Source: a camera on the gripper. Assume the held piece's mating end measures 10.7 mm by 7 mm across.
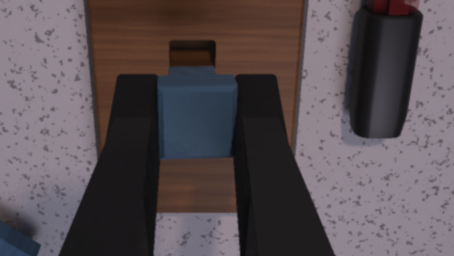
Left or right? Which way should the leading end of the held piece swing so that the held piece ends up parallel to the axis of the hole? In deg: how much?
right, 3°

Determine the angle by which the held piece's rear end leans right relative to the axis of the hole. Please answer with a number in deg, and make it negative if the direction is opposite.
+3

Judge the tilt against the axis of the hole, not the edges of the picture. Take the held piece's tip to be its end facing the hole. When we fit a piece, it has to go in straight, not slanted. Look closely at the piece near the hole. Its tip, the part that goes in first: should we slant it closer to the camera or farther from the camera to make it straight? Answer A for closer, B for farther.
A

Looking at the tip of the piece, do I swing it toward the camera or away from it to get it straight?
Toward

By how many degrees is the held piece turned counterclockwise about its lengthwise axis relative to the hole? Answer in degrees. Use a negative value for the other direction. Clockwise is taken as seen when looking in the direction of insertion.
0

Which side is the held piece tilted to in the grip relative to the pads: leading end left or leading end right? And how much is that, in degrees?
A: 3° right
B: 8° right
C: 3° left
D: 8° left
C

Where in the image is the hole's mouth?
(192, 55)

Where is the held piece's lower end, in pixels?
(191, 80)

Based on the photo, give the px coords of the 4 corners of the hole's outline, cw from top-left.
(168, 40), (216, 40), (215, 70), (169, 70)

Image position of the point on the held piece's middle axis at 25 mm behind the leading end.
(197, 121)

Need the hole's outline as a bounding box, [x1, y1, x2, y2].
[168, 40, 216, 70]

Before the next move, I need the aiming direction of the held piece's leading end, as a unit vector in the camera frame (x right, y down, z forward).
[-0.05, -0.33, 0.94]

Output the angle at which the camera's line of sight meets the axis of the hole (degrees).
21°

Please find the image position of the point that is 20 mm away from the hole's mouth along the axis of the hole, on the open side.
(191, 87)

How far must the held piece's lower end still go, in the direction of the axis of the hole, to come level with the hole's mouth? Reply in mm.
16.4 mm

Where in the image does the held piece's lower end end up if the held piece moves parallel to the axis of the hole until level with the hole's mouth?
(192, 55)
